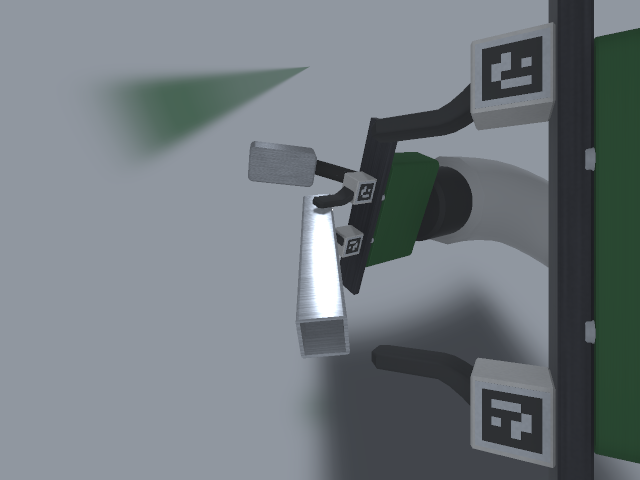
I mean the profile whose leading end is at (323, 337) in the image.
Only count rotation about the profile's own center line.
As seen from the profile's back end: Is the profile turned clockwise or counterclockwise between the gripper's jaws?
clockwise
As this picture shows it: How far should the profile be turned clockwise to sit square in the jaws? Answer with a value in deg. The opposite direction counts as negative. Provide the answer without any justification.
15
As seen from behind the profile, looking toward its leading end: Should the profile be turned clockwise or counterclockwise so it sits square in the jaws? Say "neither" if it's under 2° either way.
counterclockwise
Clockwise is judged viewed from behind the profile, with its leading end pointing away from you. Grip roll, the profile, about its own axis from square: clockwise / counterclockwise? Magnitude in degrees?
clockwise, 15°
